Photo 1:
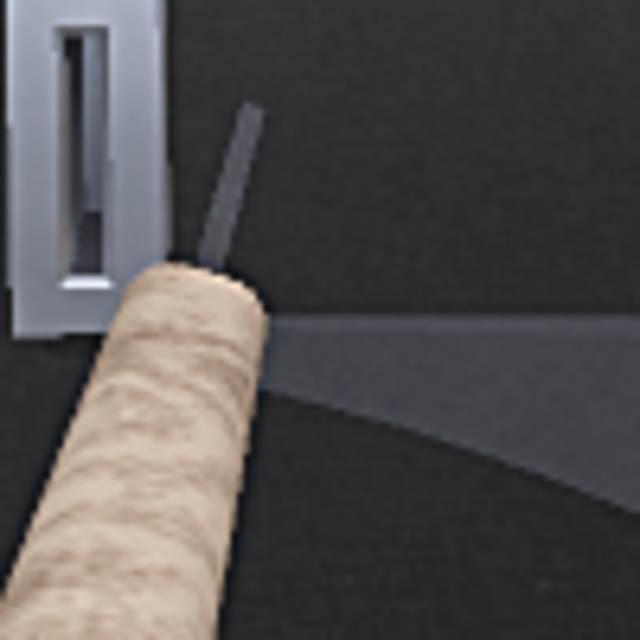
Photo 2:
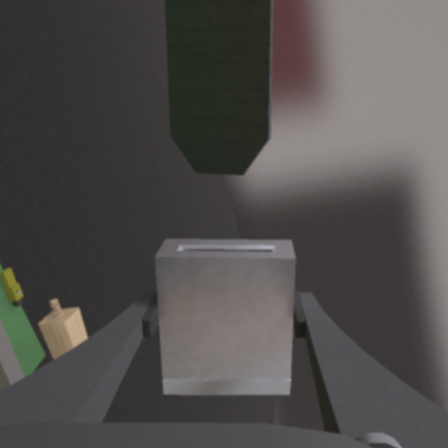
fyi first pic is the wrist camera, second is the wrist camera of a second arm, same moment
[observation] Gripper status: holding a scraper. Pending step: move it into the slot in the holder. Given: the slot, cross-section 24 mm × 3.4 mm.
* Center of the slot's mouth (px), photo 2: [227, 248]
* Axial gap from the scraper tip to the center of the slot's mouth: 22.1 mm
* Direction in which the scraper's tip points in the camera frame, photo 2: [-0.01, 0.96, 0.27]
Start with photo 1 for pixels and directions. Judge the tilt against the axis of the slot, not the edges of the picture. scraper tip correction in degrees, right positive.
-3.1
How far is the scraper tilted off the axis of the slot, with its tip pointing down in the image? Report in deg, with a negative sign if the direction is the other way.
0.0
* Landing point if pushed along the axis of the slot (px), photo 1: [223, 165]
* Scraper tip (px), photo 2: [219, 174]
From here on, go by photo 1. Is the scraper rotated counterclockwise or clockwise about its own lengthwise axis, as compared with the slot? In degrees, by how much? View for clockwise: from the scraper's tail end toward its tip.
Clockwise, 16.0°
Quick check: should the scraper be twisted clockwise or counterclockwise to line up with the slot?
counterclockwise
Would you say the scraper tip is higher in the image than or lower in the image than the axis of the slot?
Lower
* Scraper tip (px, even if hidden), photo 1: [223, 209]
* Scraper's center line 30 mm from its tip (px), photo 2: [218, 26]
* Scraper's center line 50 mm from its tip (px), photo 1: [185, 344]
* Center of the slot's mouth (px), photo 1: [84, 158]
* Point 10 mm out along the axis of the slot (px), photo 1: [78, 177]
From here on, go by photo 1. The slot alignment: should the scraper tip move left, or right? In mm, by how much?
Left, 13.5 mm
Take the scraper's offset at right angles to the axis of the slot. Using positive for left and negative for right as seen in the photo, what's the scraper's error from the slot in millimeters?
-13.5 mm
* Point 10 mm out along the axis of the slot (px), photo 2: [226, 211]
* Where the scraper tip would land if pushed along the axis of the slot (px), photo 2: [221, 266]
